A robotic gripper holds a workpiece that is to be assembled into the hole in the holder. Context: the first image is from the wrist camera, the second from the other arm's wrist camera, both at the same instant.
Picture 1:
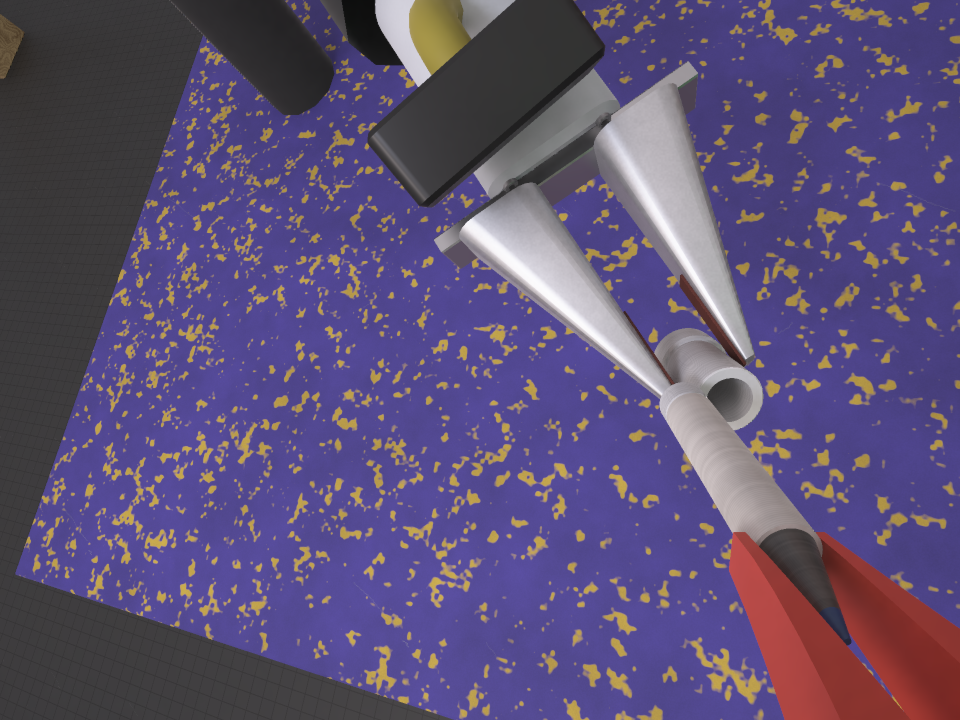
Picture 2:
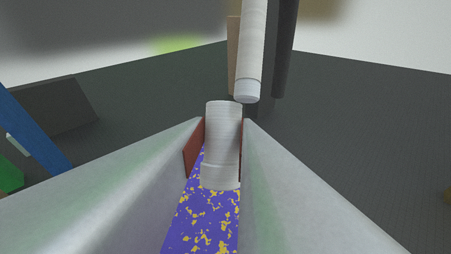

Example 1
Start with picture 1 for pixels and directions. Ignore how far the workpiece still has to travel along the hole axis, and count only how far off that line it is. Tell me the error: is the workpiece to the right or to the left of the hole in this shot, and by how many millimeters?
To the left, 13.4 millimeters
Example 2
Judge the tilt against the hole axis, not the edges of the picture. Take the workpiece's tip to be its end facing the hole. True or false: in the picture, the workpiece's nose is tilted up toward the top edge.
True
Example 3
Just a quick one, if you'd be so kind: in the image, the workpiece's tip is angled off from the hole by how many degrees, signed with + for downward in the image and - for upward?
-3°
